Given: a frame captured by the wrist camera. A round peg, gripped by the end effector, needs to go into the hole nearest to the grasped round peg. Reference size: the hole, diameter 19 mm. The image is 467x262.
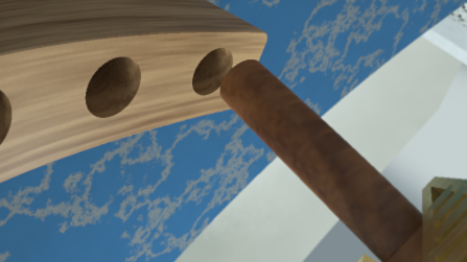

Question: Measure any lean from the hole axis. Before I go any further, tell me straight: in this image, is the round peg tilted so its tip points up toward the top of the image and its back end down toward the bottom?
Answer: Yes
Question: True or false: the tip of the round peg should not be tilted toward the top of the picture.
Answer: True
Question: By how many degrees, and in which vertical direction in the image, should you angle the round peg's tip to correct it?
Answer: 8° down
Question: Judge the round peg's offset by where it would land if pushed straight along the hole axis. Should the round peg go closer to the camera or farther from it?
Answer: Farther
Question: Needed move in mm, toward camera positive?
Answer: -3.2 mm
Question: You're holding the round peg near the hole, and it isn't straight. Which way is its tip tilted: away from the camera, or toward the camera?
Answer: away
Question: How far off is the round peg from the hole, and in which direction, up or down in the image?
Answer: 2.7 mm up
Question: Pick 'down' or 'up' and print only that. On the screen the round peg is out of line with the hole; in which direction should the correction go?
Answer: down
